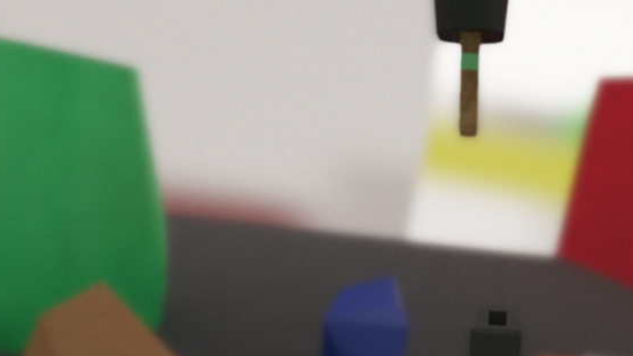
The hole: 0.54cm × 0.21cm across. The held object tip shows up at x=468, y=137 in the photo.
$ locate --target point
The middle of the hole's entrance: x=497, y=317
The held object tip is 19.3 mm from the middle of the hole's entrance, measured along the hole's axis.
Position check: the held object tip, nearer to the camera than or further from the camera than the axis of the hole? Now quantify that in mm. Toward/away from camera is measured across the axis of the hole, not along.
3 mm nearer

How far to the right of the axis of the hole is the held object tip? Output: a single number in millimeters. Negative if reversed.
-4

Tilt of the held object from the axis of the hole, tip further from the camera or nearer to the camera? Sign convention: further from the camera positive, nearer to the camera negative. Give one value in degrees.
0

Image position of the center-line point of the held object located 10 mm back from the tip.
x=471, y=26

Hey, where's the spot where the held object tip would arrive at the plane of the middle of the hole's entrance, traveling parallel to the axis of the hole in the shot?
x=463, y=323

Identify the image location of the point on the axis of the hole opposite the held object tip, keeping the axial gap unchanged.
x=505, y=138

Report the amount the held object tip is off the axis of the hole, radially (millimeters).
5
